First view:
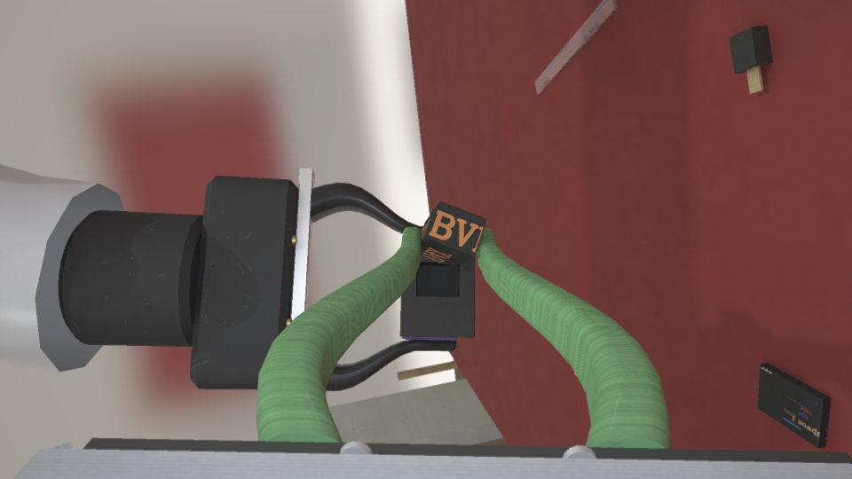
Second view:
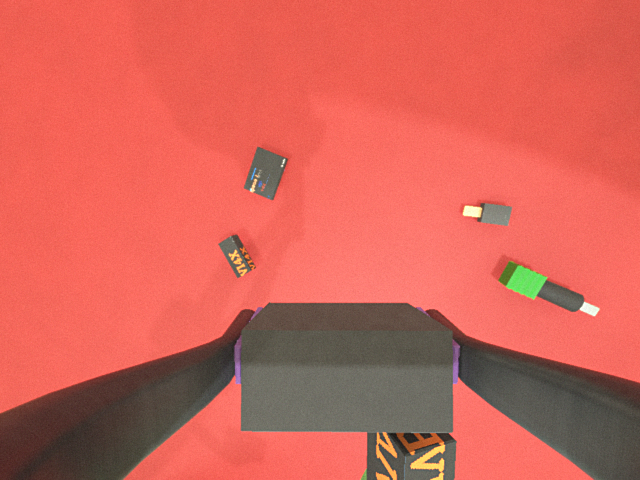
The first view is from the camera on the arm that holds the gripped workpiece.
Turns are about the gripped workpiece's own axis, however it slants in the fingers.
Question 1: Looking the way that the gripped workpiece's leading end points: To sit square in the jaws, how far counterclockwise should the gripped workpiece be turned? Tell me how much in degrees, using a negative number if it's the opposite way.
19
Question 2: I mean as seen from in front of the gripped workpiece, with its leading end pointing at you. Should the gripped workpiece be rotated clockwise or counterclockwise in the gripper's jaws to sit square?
Clockwise
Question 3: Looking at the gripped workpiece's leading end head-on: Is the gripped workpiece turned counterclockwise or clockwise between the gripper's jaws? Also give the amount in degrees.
Counterclockwise, 19°
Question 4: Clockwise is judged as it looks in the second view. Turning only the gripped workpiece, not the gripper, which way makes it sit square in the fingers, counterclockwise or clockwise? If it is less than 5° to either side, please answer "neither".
Clockwise
